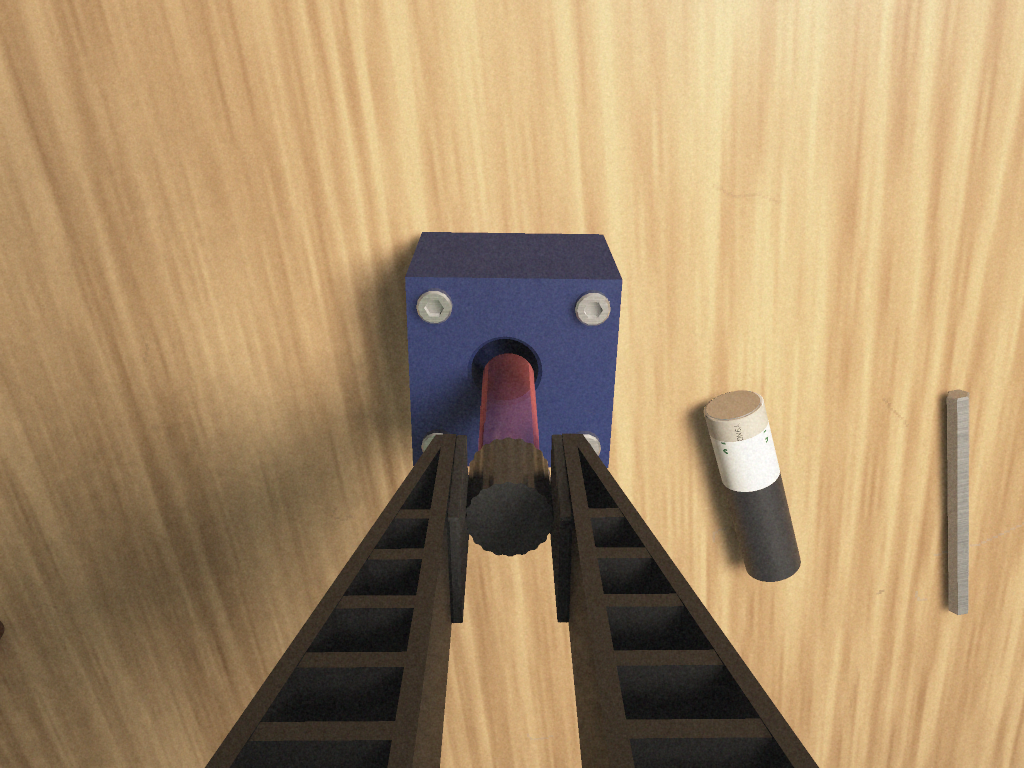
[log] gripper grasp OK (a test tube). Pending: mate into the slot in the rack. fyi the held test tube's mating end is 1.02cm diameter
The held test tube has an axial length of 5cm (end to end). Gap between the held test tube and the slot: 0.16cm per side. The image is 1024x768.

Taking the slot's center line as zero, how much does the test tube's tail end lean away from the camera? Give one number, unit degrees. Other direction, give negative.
0
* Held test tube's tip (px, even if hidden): (508, 375)
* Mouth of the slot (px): (504, 371)
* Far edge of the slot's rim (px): (504, 401)
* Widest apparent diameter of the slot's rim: 67 px
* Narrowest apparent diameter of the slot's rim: 61 px
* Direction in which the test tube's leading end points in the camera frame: [-0.01, -0.42, 0.91]
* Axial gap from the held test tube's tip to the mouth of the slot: 1.2 mm
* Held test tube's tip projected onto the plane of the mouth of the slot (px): (508, 372)
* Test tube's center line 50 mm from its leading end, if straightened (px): (508, 518)
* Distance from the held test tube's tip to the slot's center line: 0.7 mm
